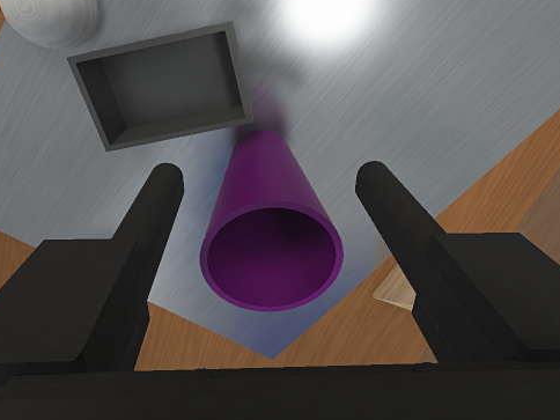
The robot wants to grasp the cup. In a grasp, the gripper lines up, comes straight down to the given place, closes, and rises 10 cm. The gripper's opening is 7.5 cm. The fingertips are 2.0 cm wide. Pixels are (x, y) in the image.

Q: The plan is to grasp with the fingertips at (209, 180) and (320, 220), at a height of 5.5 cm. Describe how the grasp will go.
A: It's held firmly, and lifts cleanly.
